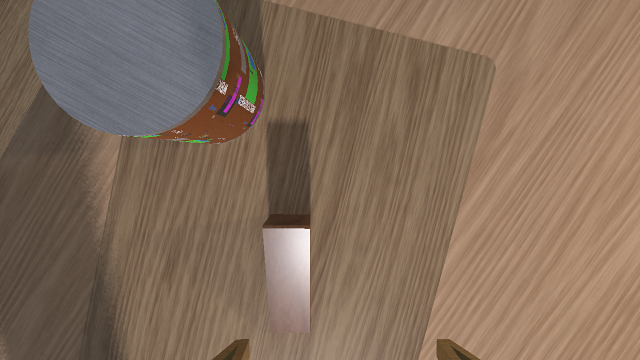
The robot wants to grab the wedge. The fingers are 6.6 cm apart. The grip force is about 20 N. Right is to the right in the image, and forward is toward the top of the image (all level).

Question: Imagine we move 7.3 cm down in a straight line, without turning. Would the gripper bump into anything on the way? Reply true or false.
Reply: false
